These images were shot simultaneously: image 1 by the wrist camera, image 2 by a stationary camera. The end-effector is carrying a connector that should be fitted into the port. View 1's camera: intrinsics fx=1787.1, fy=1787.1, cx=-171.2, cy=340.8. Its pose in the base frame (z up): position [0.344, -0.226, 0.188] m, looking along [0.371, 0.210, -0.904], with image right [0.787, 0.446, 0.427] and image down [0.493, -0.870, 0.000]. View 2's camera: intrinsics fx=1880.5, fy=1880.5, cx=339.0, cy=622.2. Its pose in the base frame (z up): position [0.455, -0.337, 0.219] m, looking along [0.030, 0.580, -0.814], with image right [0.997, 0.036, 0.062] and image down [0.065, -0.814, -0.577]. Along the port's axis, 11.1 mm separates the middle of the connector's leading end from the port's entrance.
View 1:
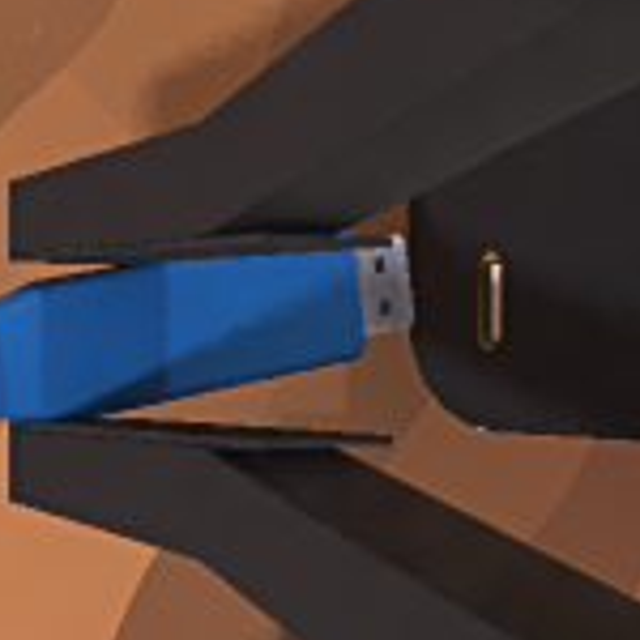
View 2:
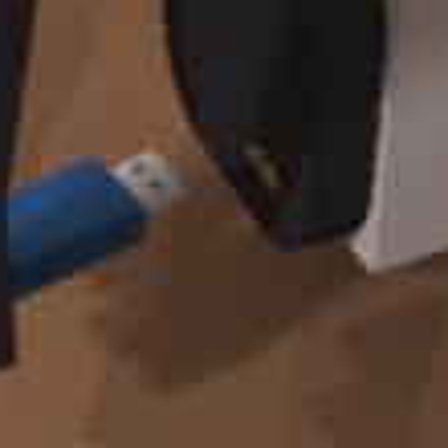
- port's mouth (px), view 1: (489, 301)
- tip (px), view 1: (401, 280)
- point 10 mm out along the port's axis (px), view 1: (405, 300)
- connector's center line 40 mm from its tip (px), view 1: (9, 360)
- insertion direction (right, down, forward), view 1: [0.90, 0.00, 0.43]
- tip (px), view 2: (170, 174)
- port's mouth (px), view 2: (261, 162)
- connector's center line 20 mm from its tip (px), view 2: (25, 241)
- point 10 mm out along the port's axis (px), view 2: (185, 185)
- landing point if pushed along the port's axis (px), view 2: (255, 148)
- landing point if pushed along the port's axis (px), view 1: (496, 282)
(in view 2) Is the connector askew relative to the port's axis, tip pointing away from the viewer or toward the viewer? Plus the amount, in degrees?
away, 6.4°
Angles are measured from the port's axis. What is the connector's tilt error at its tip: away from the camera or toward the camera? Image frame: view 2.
The tip is off by 6.4° away from the camera.
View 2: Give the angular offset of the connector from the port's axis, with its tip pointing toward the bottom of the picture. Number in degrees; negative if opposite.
-7.4
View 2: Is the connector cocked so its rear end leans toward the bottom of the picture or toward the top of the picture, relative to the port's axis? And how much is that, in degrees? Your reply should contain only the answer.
down, 7.4°
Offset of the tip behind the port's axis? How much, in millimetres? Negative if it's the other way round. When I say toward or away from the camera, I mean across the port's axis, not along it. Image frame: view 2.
+1
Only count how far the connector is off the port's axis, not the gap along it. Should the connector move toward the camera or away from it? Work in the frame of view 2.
toward
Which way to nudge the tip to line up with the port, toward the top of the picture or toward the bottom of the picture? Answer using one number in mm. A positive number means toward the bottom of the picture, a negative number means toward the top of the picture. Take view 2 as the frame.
+2
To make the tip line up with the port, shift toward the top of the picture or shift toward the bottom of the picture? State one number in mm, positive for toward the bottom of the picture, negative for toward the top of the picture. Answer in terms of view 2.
+2
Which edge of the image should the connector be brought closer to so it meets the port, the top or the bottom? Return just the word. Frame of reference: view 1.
bottom
